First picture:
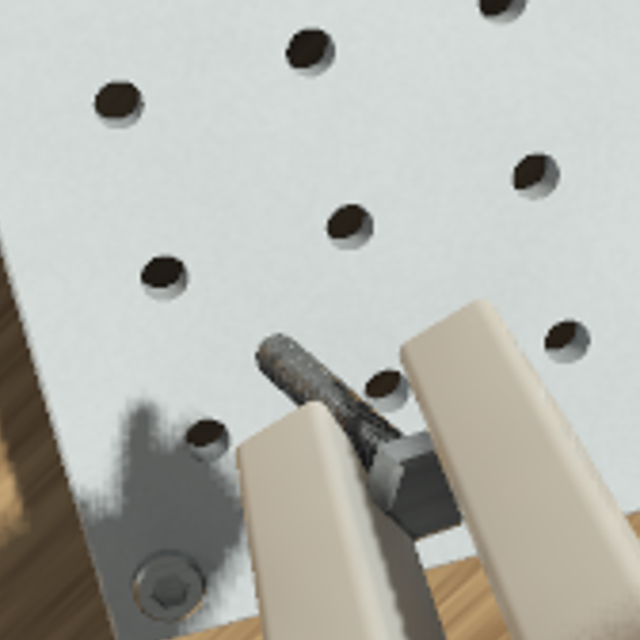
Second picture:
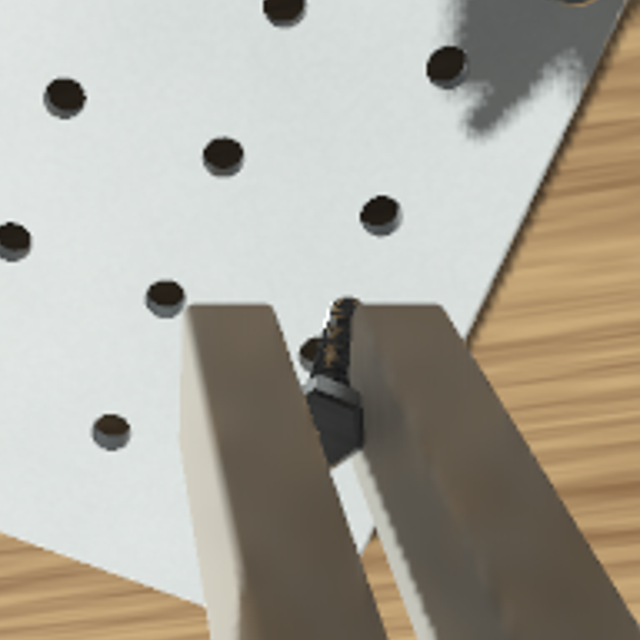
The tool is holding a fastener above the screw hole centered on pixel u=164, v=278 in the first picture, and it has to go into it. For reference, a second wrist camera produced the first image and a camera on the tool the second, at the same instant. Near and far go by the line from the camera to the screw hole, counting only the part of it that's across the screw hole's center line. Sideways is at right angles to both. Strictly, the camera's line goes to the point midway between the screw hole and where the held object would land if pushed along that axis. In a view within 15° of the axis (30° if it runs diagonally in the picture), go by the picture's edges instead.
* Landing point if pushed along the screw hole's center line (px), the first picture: (217, 241)
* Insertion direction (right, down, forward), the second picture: [0.09, -0.32, 0.94]
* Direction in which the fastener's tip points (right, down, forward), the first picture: [-0.23, -0.28, 0.93]
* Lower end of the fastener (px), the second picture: (348, 315)
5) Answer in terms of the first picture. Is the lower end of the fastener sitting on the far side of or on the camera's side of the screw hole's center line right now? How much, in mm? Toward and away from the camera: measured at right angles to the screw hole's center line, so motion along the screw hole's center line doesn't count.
Camera's side, 1 mm
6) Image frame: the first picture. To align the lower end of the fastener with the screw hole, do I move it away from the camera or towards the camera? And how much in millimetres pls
Away, 1 mm
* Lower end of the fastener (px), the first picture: (276, 354)
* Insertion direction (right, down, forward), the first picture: [-0.09, -0.33, 0.94]
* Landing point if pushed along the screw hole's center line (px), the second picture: (324, 216)
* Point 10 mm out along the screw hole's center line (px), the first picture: (180, 318)
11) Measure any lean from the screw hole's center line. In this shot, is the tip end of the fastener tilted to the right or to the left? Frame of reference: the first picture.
It's tilted to the left.
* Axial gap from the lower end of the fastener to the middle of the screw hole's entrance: 27 mm
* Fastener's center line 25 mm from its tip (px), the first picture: (427, 491)
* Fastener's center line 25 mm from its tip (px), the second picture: (321, 428)
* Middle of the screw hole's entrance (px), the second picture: (381, 216)
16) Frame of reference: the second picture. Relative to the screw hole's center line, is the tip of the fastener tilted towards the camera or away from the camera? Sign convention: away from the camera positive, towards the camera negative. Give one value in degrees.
5.4
